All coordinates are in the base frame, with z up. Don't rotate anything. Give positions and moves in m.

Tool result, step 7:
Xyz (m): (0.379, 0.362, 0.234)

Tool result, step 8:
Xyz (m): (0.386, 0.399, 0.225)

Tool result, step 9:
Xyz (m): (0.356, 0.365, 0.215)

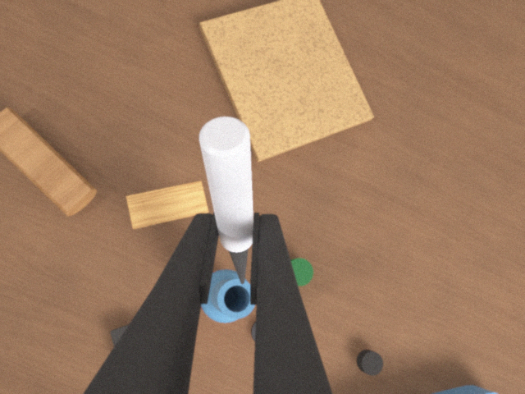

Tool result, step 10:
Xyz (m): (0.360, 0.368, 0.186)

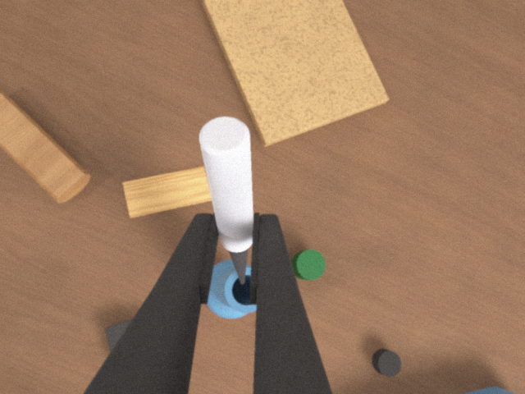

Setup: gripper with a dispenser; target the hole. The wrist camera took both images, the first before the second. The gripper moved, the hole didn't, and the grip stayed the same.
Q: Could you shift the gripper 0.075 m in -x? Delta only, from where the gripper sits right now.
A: (-0.075, 0.000, 0.000)
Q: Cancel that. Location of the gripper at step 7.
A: (0.379, 0.362, 0.234)
